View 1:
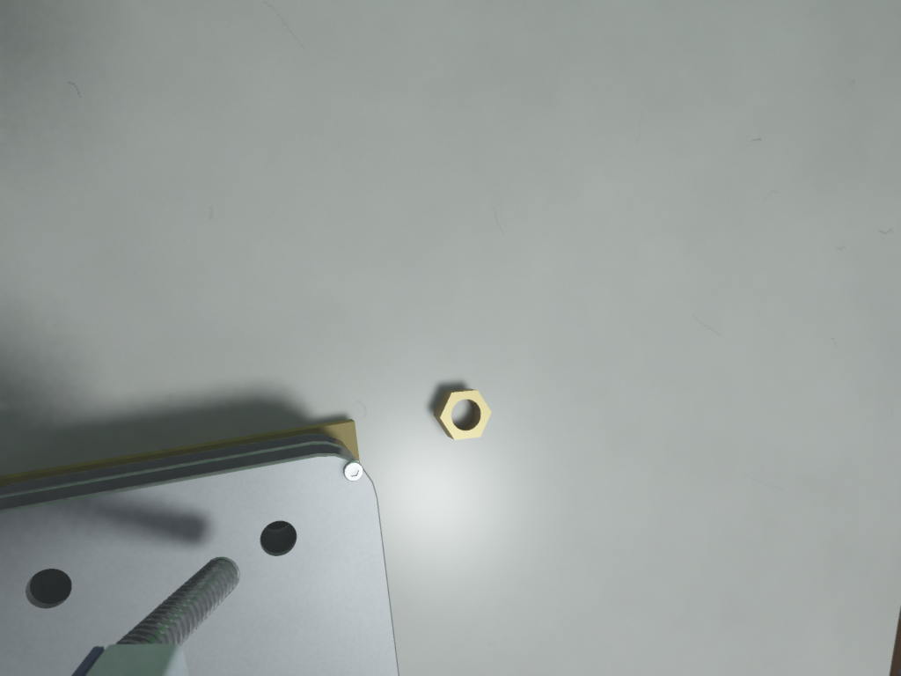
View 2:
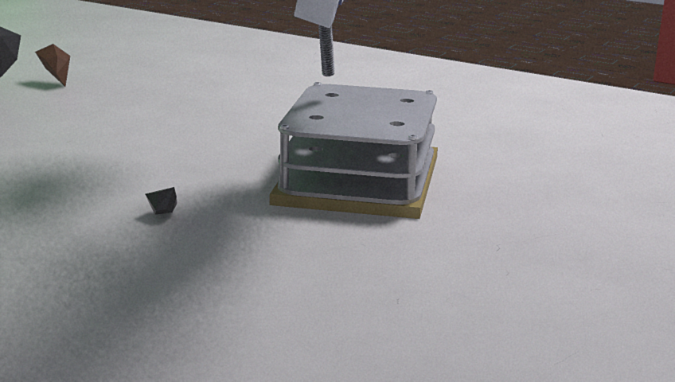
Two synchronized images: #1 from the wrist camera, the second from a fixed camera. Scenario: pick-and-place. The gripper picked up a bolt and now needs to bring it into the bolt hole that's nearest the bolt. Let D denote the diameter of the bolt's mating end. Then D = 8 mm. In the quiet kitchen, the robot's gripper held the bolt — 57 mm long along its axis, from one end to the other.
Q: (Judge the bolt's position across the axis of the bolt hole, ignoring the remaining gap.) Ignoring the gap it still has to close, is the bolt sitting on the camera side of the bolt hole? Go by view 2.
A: Yes
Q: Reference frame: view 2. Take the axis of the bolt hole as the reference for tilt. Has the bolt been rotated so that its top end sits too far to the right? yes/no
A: no
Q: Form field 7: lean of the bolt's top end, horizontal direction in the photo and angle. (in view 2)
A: Left, 4°
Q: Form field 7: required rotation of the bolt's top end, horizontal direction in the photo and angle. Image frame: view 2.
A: Right, 4°
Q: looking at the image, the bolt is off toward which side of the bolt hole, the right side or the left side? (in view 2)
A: the left side
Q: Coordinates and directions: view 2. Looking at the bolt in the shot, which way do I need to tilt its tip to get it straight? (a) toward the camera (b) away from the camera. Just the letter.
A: a
